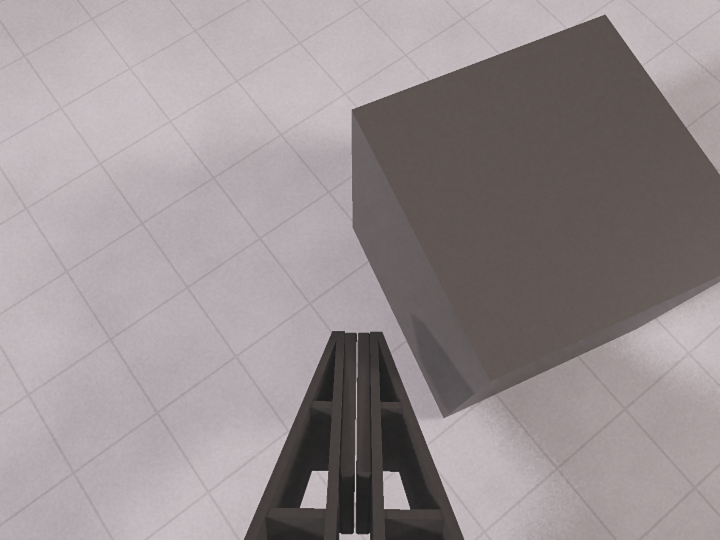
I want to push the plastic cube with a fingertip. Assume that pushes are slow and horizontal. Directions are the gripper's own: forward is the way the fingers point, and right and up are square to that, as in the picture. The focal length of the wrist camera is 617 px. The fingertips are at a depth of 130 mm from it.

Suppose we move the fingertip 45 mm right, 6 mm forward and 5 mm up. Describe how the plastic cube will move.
It slides, and turns counterclockwise by about 35° (seen from above).

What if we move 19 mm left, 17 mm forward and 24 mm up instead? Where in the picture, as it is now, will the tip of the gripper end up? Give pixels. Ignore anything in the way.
[270, 220]

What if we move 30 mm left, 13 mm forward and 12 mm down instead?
[232, 362]

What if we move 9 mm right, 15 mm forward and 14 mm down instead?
[392, 366]

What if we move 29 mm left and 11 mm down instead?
[222, 397]

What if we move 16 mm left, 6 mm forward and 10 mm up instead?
[281, 305]
